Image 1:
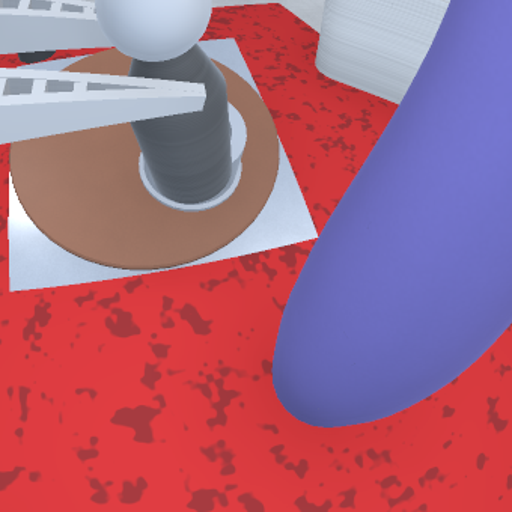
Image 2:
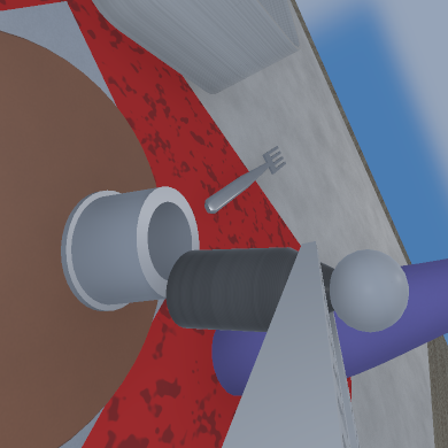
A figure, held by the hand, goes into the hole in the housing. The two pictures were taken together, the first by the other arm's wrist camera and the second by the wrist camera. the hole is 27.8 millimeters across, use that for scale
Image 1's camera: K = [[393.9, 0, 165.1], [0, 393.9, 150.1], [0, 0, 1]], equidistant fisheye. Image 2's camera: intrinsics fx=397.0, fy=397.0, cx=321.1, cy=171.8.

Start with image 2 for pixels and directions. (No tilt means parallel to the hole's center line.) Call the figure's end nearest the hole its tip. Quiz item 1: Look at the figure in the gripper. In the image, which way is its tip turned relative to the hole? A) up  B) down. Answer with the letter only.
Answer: A
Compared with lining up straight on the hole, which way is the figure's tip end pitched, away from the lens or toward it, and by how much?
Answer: Away from the lens, 9°
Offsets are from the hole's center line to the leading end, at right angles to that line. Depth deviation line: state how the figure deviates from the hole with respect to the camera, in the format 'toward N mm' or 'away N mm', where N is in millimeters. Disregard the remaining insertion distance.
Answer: away 6.9 mm
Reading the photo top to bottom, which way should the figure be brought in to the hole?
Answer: Toward the top
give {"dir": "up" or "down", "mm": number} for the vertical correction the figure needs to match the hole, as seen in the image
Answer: {"dir": "up", "mm": 17.4}
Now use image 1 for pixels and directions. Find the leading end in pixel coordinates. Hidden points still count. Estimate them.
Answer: [191, 168]
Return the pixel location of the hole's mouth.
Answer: [194, 128]
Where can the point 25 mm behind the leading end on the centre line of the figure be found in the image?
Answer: [181, 122]
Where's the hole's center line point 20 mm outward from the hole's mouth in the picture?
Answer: [198, 91]
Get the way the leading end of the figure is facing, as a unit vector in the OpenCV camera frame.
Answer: [0.17, 0.56, 0.81]
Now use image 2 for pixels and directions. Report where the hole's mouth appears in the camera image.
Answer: [171, 240]
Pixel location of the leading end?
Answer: [191, 288]
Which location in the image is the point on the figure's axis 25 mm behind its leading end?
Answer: [252, 288]
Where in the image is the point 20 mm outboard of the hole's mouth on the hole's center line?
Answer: [224, 233]
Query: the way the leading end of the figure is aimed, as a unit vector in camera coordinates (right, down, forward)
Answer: [-0.94, 0.09, 0.34]
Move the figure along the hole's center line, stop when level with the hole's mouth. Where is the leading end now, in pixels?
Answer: [185, 288]
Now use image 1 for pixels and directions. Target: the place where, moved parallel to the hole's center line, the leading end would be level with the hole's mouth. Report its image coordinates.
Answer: [191, 172]
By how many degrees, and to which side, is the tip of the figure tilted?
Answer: 10° to the right
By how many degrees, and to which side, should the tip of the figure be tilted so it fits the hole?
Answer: 10° to the left
